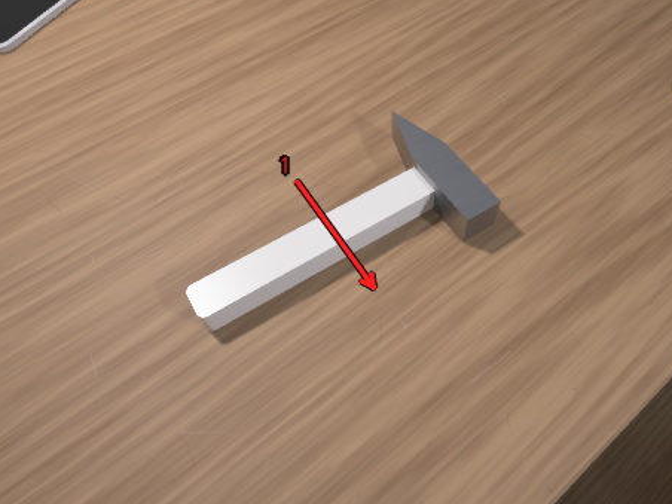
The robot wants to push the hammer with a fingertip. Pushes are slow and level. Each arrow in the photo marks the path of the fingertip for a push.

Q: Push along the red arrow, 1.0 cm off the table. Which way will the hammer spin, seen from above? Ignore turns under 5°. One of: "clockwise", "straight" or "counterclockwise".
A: counterclockwise
